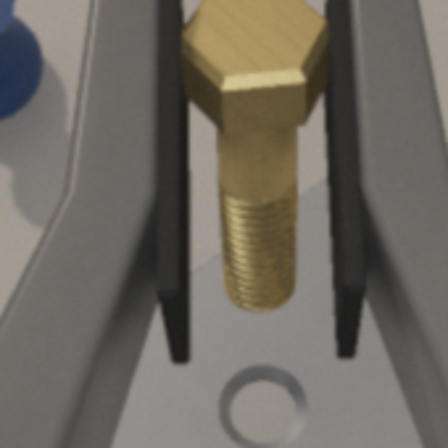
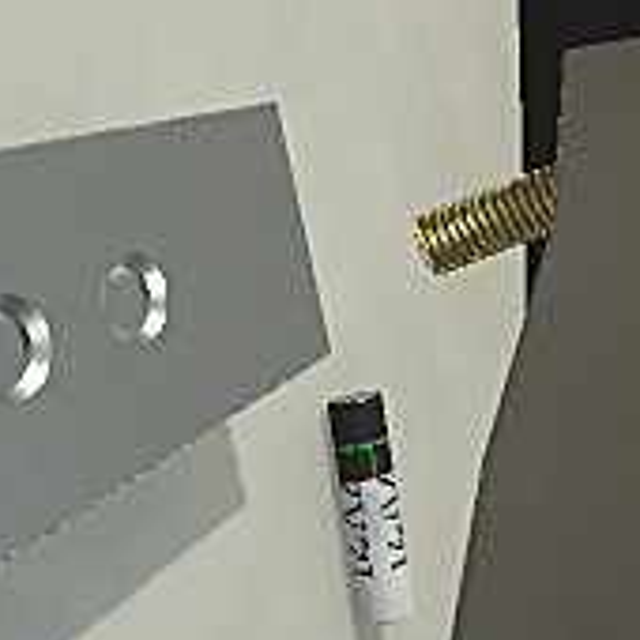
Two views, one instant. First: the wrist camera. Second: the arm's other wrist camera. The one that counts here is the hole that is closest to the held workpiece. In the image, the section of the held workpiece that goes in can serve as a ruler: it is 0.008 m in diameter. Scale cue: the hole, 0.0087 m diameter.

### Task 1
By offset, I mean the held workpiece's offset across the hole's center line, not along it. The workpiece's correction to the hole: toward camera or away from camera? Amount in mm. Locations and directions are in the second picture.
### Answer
Toward camera, 0.8 mm.
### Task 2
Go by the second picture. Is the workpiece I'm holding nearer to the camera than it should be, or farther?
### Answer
It's farther than it should be.
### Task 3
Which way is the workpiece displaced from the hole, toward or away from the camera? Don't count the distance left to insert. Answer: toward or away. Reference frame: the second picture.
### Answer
away
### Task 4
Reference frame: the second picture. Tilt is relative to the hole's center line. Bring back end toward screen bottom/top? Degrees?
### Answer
Toward screen bottom, 13°
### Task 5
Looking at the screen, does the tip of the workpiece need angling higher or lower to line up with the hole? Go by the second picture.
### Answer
Higher
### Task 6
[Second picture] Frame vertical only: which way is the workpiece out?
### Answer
Toward the top
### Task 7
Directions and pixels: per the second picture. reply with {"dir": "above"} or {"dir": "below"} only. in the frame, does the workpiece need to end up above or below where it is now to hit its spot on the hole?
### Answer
{"dir": "below"}
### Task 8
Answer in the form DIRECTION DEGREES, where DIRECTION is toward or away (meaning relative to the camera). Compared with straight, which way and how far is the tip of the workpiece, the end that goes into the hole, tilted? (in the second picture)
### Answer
toward 7
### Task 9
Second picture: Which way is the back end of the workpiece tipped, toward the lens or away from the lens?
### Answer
Away from the lens
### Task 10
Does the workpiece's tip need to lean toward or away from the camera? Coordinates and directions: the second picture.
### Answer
It needs to lean away from the camera.
